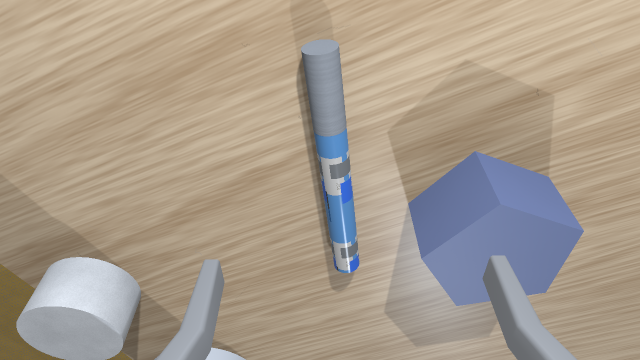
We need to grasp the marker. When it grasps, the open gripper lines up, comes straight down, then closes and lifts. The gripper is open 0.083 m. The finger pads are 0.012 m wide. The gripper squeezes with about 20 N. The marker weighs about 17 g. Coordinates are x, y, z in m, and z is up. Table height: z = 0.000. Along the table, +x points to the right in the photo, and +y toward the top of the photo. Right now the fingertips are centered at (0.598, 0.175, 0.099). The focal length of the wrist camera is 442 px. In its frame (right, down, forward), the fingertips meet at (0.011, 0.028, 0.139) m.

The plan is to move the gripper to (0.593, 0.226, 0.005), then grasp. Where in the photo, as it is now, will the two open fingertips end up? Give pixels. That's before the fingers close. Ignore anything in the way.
(230, 7) and (434, 4)

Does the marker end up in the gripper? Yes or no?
No

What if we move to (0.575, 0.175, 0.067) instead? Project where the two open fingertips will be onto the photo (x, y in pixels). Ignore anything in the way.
(174, 203) and (398, 200)

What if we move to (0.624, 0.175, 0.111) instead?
(306, 304) and (588, 300)

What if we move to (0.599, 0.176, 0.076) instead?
(237, 218) and (472, 215)

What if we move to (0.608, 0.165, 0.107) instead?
(255, 314) and (520, 310)
